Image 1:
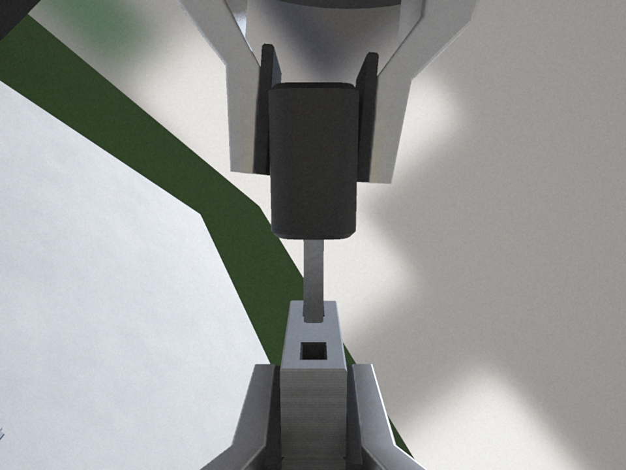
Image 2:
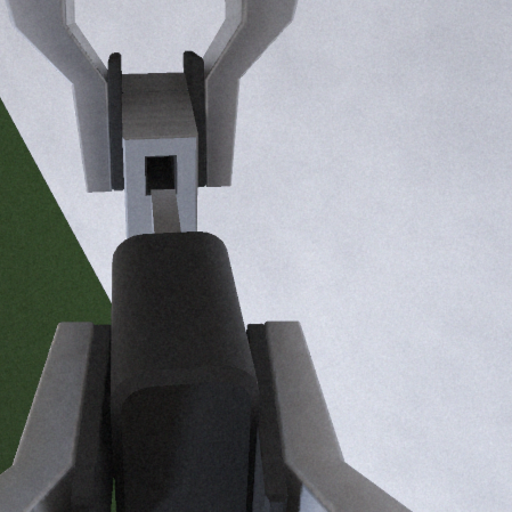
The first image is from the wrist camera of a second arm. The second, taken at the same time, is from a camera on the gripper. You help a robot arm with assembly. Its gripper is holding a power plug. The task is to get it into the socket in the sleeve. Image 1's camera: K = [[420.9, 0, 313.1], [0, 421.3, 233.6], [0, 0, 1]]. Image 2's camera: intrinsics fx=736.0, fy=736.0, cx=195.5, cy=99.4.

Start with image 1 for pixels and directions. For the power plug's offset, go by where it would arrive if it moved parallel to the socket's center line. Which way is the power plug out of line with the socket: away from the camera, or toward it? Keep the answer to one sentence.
It is out of line away from the camera.
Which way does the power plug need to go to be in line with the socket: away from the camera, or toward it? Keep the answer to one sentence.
It needs to go toward the camera.
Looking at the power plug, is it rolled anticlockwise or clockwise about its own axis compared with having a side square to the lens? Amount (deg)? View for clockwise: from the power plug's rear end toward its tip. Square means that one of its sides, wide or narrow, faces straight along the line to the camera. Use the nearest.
0.0 degrees
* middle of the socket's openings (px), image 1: (313, 328)
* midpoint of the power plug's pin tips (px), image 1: (313, 299)
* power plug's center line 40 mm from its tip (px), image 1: (313, 123)
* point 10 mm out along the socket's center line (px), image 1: (313, 287)
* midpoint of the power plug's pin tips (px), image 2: (163, 258)
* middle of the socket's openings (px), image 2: (161, 229)
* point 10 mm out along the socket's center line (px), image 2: (165, 262)
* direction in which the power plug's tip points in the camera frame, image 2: [-0.10, -0.40, 0.91]
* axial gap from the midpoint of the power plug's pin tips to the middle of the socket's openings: 6.5 mm
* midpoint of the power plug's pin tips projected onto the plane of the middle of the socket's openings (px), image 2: (161, 237)
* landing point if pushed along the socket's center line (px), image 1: (313, 325)
